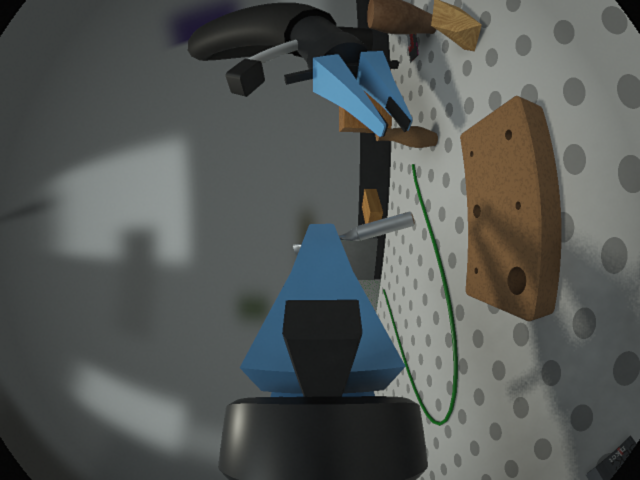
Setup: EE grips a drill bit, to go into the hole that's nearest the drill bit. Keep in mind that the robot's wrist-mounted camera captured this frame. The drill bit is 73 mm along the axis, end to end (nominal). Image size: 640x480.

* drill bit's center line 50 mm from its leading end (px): (330, 241)
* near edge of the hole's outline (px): (480, 211)
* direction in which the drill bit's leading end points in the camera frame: [0.92, -0.26, -0.30]
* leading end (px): (413, 218)
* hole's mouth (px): (476, 211)
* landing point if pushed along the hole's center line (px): (483, 219)
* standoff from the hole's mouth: 50.9 mm
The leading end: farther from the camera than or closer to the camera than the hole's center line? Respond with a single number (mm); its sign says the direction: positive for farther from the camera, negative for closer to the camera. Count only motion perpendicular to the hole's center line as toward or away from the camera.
-7.2
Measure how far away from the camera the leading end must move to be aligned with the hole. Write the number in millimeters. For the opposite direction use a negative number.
+7.2
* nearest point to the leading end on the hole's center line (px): (408, 208)
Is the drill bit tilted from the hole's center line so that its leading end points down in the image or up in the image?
up
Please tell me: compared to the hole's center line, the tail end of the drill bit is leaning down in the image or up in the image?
down
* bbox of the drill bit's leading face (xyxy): [411, 212, 414, 224]
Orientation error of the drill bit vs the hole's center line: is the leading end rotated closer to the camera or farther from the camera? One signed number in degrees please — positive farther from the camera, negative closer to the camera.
-17
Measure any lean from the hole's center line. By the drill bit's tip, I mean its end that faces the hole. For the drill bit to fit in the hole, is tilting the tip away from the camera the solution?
Yes
